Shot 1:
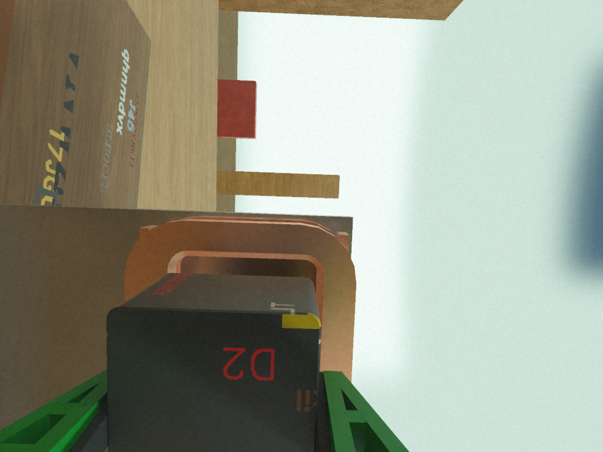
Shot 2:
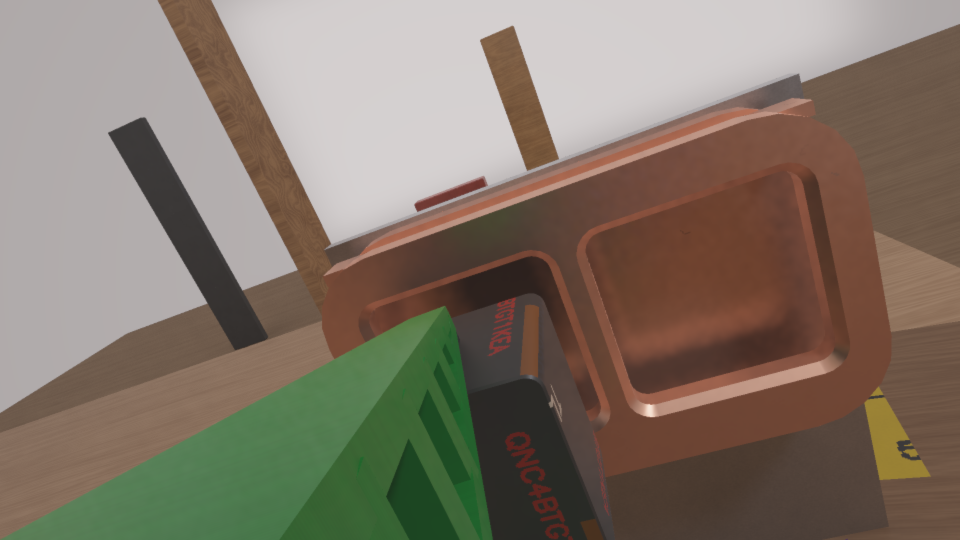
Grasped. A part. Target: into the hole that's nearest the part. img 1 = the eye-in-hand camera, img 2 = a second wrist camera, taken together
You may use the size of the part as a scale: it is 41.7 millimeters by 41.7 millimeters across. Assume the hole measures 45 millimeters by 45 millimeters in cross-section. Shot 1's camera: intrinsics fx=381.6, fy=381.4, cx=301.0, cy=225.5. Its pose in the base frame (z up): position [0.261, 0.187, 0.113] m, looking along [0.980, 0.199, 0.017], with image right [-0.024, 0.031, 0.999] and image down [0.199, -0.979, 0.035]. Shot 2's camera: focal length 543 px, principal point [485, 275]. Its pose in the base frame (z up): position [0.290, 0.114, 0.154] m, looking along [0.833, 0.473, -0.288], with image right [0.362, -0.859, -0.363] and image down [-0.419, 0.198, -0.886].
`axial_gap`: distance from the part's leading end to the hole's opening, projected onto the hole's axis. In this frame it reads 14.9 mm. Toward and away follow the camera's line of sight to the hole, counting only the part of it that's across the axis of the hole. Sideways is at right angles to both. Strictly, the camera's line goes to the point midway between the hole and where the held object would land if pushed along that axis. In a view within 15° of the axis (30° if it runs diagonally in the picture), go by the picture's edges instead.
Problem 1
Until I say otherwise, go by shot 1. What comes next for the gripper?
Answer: It's lined up and straight, so slide it straight in.
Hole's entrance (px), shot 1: [244, 328]
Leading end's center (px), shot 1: [236, 348]
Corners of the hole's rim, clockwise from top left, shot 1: [173, 256], [318, 261], [312, 398], [173, 394]
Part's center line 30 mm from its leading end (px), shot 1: [213, 409]
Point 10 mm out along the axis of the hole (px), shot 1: [240, 341]
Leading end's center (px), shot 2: [478, 406]
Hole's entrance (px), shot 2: [485, 369]
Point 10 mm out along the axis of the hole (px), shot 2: [480, 392]
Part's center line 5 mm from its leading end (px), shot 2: [476, 420]
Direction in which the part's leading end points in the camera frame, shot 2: [0.10, -0.34, 0.93]
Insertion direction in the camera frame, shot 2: [0.10, -0.34, 0.93]
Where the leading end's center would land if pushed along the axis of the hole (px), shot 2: [485, 370]
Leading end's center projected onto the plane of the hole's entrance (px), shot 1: [244, 328]
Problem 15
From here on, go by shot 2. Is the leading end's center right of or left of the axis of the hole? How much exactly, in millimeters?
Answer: Right, 0.1 mm
